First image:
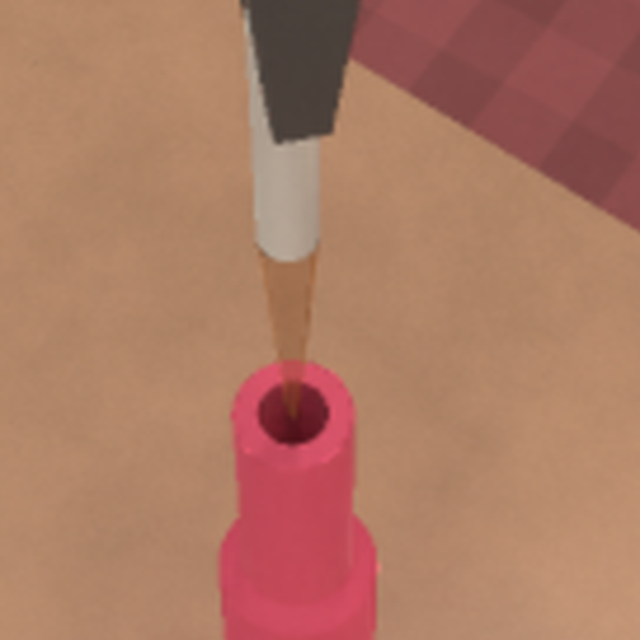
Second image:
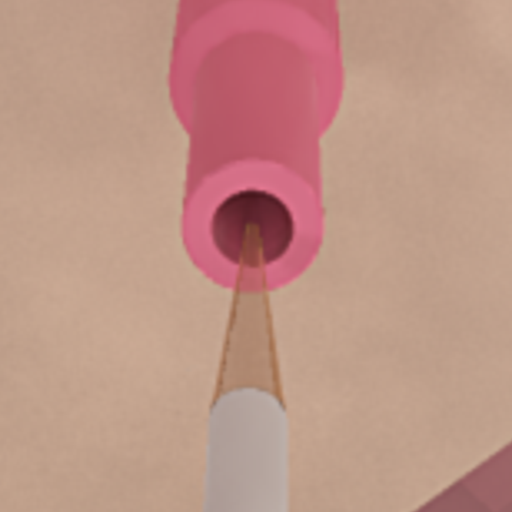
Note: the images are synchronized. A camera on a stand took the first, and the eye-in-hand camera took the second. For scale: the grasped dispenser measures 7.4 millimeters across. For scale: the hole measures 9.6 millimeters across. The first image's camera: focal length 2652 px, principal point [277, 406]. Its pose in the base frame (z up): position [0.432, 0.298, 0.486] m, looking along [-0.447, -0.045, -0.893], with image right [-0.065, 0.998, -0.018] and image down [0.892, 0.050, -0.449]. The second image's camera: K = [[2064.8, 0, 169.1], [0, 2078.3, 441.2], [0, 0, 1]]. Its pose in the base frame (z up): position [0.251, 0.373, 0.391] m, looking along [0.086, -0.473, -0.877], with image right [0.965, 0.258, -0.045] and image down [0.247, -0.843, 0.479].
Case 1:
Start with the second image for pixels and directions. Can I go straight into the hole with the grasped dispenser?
Yes. It's lined up and straight, so slide it straight in.
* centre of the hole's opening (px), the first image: [293, 413]
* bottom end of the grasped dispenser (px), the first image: [293, 412]
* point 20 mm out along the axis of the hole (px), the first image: [291, 342]
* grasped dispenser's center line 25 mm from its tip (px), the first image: [290, 323]
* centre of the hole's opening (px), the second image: [252, 228]
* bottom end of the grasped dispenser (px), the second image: [252, 229]
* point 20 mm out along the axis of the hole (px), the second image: [250, 302]
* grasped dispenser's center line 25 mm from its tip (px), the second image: [250, 322]
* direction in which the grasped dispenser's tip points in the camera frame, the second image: [0.04, -0.48, 0.88]
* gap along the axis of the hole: 0 mm
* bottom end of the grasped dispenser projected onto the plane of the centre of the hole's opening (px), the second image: [252, 228]
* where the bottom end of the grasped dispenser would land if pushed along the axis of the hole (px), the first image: [293, 413]
